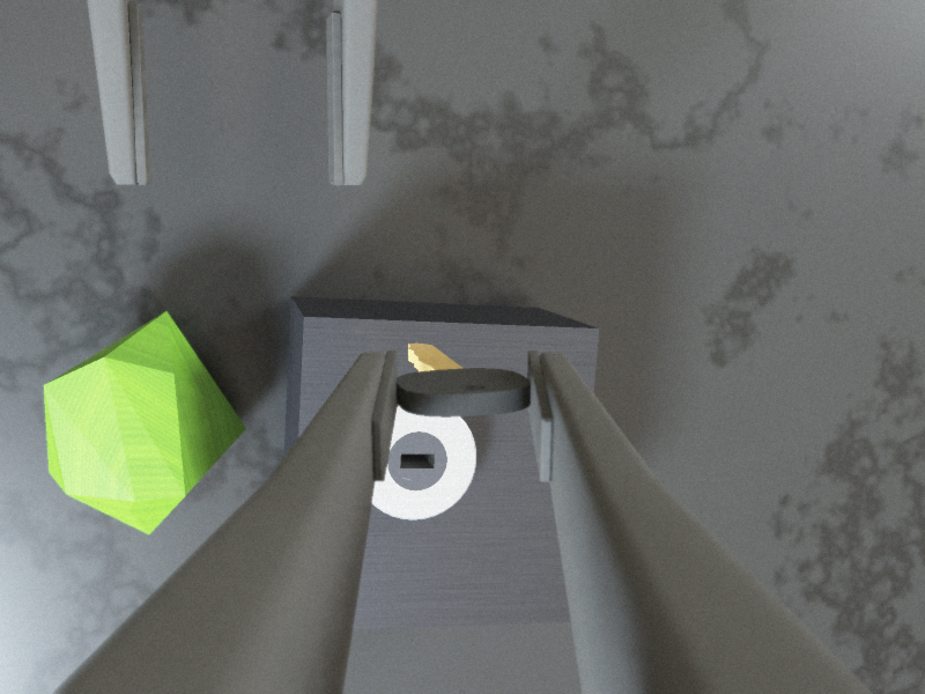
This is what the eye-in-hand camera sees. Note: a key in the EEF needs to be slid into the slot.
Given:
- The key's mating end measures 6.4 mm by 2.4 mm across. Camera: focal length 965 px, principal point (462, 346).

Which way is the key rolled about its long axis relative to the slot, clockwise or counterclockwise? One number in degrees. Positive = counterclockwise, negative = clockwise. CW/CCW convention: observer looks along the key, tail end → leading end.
5.1

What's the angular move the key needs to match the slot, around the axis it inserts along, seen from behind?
5.1 degrees clockwise

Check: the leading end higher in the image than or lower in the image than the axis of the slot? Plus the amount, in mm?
higher, 23.4 mm

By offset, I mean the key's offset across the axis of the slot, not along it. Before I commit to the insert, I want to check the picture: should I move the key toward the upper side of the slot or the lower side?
Move it toward the lower side in the picture.

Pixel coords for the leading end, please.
(412, 349)

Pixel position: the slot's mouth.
(417, 461)

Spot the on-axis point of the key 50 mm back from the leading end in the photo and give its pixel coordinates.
(474, 401)

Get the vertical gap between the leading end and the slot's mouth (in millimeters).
1.9 mm

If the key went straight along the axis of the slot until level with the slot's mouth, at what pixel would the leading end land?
(411, 347)

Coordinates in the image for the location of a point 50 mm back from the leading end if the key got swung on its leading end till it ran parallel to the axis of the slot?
(474, 399)
